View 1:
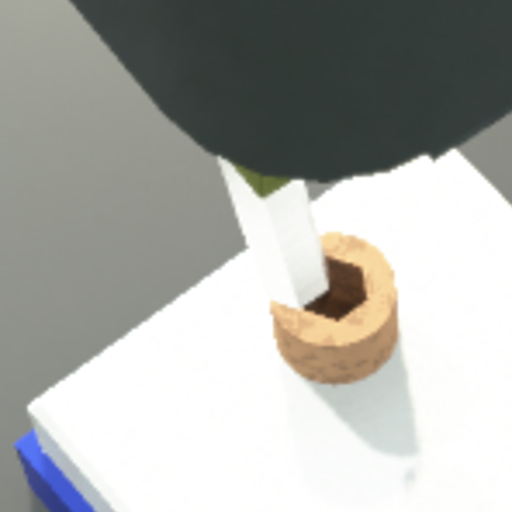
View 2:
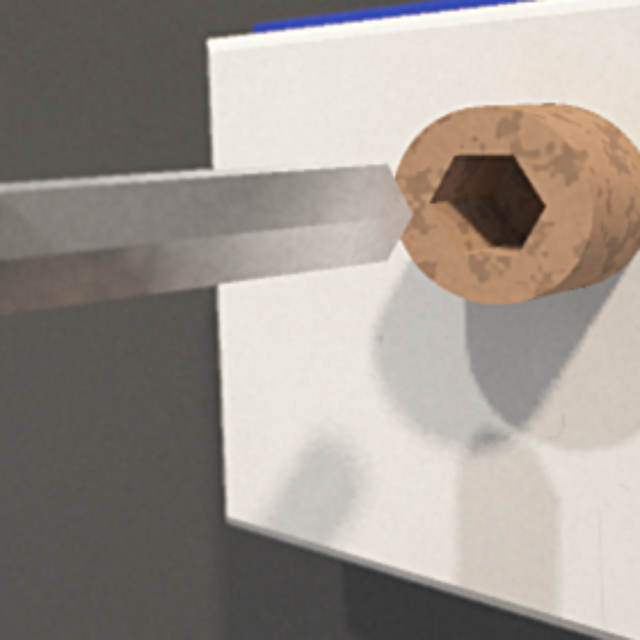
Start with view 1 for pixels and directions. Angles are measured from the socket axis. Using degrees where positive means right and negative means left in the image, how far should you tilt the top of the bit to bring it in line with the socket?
5°
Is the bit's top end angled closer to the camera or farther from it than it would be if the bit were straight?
It's angled closer to the camera.
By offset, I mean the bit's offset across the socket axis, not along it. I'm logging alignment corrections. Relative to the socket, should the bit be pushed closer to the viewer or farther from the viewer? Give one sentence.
It should be pushed farther from the viewer.
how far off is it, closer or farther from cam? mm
closer, 3 mm
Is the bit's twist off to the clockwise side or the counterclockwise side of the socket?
clockwise
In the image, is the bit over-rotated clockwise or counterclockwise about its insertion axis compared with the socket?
clockwise
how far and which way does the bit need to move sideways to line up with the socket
5 mm right
